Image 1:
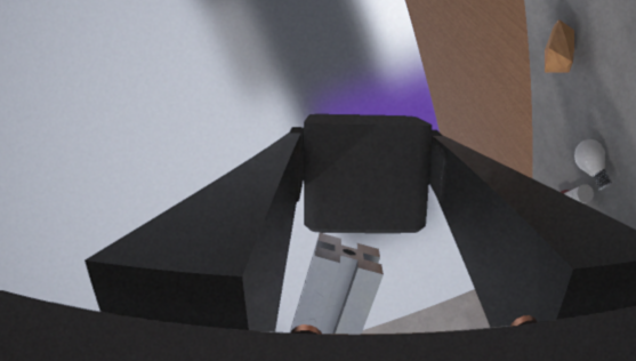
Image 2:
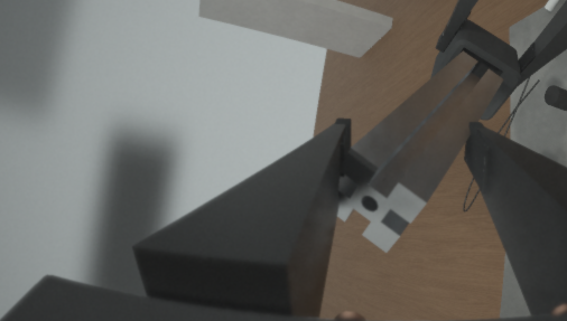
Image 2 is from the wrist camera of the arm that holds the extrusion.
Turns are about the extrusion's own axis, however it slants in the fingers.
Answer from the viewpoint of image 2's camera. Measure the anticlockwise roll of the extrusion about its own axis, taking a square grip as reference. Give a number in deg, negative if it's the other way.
-26
